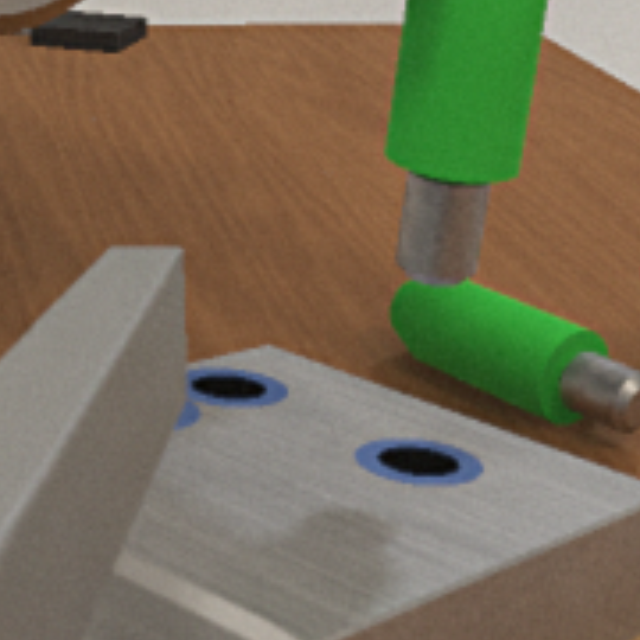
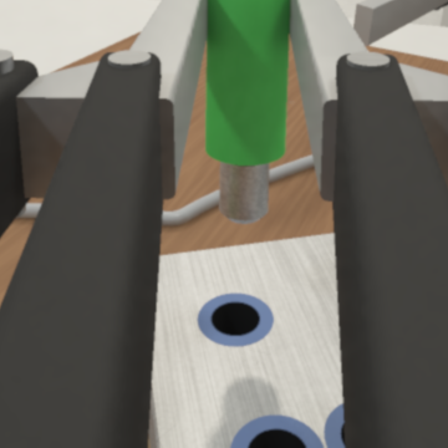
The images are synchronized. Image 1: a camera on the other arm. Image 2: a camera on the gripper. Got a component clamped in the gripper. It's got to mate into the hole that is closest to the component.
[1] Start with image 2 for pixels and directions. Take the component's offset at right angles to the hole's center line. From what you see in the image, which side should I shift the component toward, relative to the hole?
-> The left
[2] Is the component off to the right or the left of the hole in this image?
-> The right
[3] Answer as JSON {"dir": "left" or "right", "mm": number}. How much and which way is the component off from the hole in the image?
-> {"dir": "right", "mm": 1.6}
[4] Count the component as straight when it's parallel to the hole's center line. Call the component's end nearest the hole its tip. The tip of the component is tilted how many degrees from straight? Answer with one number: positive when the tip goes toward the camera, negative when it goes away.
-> +4°
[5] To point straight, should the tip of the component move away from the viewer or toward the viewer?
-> away
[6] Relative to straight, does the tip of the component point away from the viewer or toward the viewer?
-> toward
